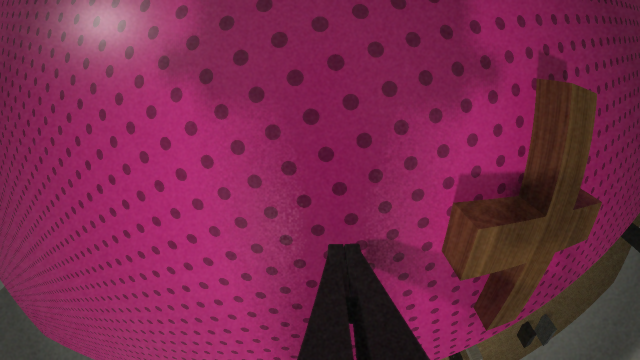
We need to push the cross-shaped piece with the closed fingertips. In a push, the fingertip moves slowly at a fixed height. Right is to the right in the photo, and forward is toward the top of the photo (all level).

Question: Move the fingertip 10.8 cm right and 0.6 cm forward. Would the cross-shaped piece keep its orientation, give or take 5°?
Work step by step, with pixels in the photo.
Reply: The push goes from (342, 257) to (537, 226).
In the photo, it goes mostly right.
The center of mass is at (538, 225). Projected to the push's height, it's at (541, 228).
The push's line passes through the center of mass.
Pushing right, through the center of mass, slides it with almost no turn.
Answer: Yes

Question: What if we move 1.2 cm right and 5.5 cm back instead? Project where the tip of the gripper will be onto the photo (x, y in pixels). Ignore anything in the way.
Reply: (359, 329)

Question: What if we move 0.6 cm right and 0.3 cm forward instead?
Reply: (358, 251)

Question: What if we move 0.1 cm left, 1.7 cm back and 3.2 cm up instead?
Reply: (344, 347)
